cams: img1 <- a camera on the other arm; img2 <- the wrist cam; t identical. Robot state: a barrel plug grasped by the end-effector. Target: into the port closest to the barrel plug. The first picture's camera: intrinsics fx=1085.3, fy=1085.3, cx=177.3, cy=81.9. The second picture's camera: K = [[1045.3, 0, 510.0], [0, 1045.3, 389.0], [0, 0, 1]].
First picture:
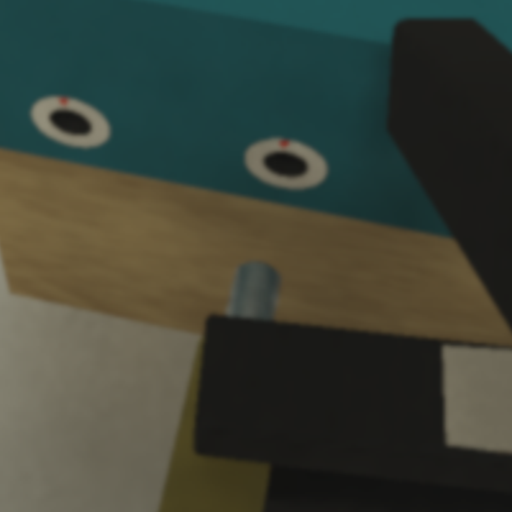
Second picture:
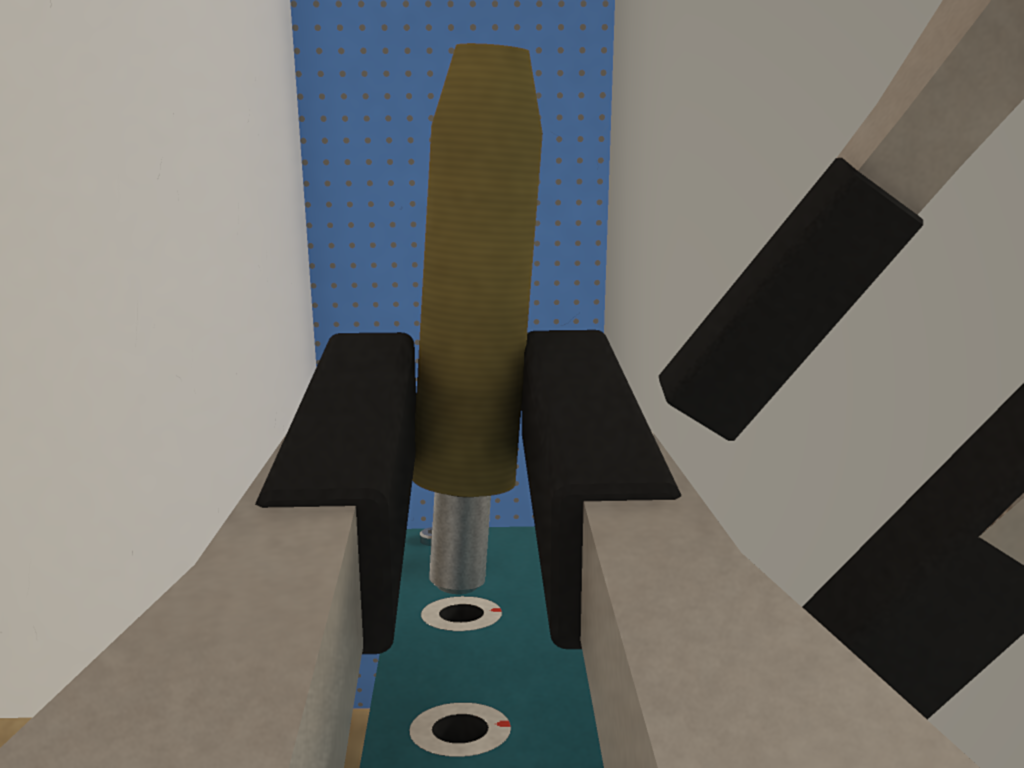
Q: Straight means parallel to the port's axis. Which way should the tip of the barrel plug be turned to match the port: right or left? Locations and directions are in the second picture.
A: Right
